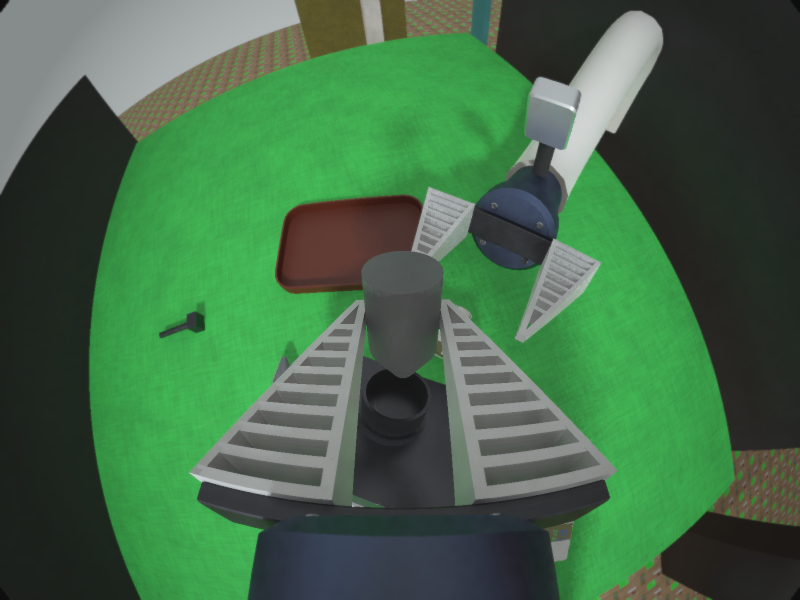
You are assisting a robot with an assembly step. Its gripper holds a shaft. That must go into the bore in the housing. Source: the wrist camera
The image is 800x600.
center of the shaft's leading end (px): [403, 370]
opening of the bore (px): [397, 392]
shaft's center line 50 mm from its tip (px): [402, 281]
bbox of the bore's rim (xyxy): [365, 368, 427, 419]
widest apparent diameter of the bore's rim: 62 px
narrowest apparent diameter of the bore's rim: 50 px
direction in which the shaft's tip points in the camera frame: [0.01, 0.80, 0.60]
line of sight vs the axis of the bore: 36°
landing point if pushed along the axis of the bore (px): [398, 389]

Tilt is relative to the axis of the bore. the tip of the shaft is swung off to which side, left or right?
right

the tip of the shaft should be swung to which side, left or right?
left

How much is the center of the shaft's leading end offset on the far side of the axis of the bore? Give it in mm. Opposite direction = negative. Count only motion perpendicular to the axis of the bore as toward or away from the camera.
+2.1

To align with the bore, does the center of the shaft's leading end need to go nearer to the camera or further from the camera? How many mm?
nearer, 2.1 mm
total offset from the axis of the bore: 2.1 mm
